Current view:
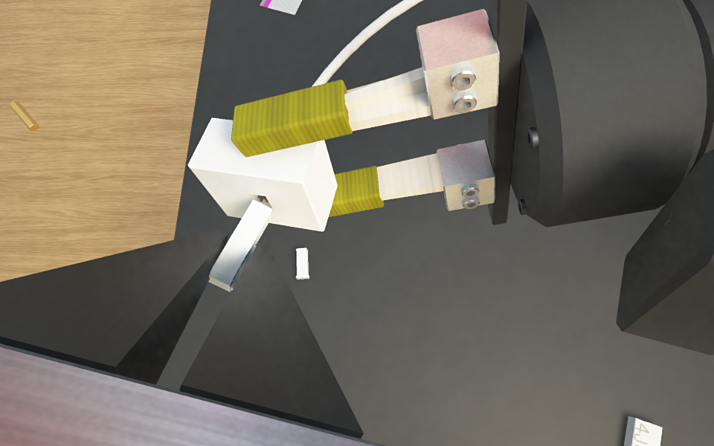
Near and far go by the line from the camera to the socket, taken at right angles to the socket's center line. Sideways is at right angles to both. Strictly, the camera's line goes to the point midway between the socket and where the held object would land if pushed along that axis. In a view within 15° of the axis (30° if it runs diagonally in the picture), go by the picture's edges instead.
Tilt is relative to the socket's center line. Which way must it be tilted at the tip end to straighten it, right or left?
left

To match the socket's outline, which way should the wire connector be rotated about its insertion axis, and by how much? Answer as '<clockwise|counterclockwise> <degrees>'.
counterclockwise 23

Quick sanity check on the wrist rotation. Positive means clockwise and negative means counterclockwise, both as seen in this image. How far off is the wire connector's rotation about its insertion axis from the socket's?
23°

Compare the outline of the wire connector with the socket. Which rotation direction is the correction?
Counterclockwise

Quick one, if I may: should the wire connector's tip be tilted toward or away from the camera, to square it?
Away

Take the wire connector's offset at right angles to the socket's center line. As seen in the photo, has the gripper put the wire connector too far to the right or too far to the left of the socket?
It has put it too far to the right.

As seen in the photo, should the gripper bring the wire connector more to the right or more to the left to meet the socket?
It should bring it more to the left.

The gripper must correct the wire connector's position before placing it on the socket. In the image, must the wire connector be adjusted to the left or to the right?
To the left
